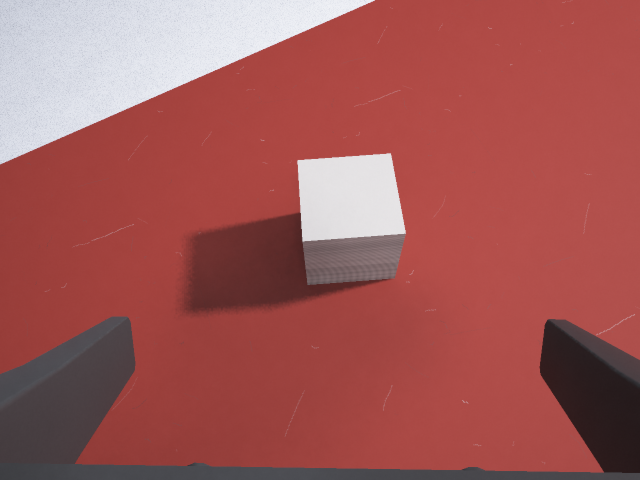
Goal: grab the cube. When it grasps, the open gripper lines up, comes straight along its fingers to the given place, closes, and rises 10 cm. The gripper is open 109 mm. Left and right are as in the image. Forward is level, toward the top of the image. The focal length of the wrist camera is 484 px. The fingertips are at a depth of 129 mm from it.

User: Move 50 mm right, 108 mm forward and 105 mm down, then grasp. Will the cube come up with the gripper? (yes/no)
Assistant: no

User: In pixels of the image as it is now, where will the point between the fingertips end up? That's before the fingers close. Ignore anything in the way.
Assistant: (421, 215)

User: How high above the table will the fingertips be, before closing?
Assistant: 30 mm
